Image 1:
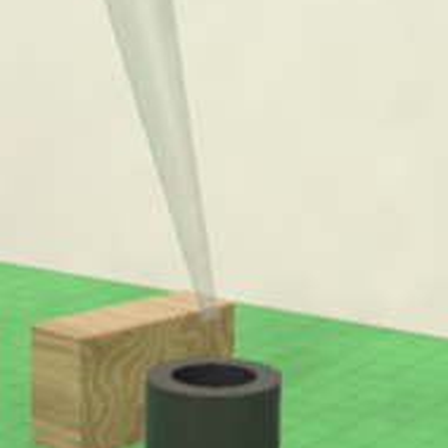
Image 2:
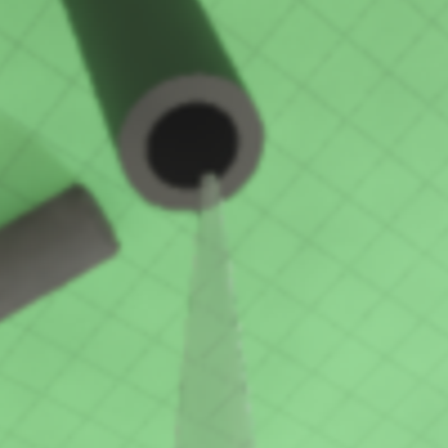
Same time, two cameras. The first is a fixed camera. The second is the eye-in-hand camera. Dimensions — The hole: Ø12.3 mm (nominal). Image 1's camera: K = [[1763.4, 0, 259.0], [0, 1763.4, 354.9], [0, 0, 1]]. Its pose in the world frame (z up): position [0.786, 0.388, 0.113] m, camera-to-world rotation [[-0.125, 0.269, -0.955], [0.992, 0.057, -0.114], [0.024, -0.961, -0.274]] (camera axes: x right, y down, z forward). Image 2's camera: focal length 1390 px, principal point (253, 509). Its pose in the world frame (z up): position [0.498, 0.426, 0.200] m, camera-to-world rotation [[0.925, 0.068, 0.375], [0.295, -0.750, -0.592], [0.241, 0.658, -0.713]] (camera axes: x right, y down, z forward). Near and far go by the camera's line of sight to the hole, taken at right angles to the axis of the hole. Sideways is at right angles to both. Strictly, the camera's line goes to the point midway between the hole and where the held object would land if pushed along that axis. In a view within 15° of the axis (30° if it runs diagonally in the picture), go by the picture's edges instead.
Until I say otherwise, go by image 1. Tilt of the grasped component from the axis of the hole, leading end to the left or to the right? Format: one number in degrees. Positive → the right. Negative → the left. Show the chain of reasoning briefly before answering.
Leading end at (211, 319)
30 mm back along its center line: (162, 104)
If it were straight, that would be at (214, 100)
The difference has a component of 52.4 px to the left
At about 7.45 px/mm, that's 52.4 / 7.45 = 7.0 mm
Its back end leans asin(7.0 / 30) = 13° that way, so its leading end points to the right
Answer: 13
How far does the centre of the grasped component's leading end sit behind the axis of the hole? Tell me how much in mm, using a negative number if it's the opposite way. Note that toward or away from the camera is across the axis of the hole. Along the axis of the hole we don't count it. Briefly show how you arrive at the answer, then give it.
Image 1: leading end at (211, 319), hole at (213, 375)
Image 2: leading end at (209, 182), hole at (192, 146)
Let g be the gap along the axis, d the offset away from image 1's camera, and s the offset to the right in image 1
s ≈ -0.5 mm
In image 1 it looks 7.7 mm out along the axis: 0.96 g + 0.29 d = 7.7
In image 2 it looks 0.2 mm across the axis (right is positive): -0.87 d + 0.49 s = 0.2
Solving: g = 8.2 mm, d = -0.5 mm
Answer: -0.5
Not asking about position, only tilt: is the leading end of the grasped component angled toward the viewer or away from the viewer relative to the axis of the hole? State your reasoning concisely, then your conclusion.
If it were straight, the grasped component would be seen about 75° from end-on
It's seen about 85° from end-on
Its back end leans 85 - 75 = 10° away from the viewer, so its leading end points toward the viewer
Answer: Toward
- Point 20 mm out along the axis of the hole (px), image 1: (216, 234)
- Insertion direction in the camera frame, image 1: [-0.02, 0.96, 0.27]
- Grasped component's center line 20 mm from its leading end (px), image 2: (212, 300)
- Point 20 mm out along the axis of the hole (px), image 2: (228, 227)
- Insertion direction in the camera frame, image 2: [-0.24, -0.66, 0.71]
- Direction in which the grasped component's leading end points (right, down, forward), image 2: [-0.03, -0.81, 0.58]
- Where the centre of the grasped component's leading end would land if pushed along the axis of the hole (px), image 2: (195, 150)
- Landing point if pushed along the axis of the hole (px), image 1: (210, 376)
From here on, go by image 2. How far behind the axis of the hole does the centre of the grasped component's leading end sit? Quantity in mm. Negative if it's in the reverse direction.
0.7
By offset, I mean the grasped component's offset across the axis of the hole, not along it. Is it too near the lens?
No
